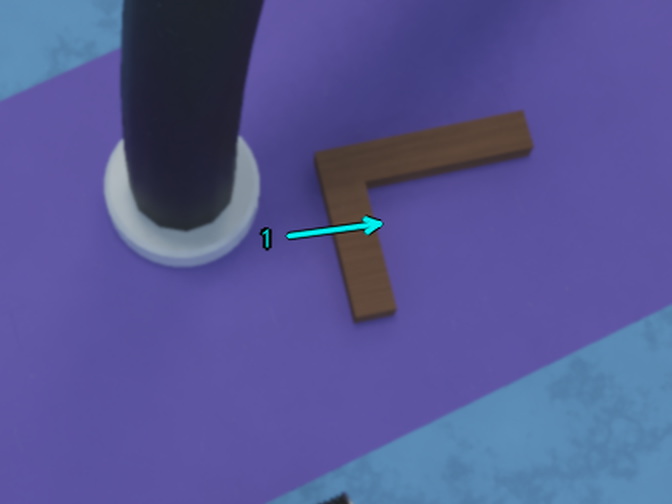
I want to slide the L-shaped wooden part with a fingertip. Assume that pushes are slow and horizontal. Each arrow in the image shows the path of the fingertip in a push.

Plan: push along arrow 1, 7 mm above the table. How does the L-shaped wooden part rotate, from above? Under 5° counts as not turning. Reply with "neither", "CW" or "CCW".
CCW
